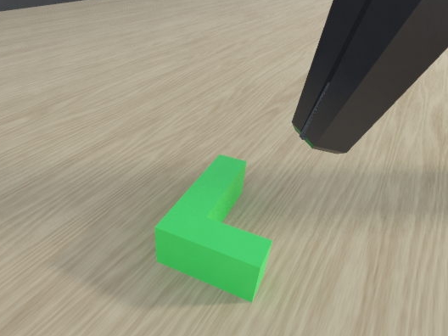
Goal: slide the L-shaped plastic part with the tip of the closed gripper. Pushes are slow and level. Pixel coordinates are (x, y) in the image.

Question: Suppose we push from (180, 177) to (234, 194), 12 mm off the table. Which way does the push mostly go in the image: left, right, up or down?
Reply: right

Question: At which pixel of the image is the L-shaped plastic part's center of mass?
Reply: (211, 220)

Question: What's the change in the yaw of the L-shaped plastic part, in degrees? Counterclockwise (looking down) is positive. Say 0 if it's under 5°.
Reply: -37
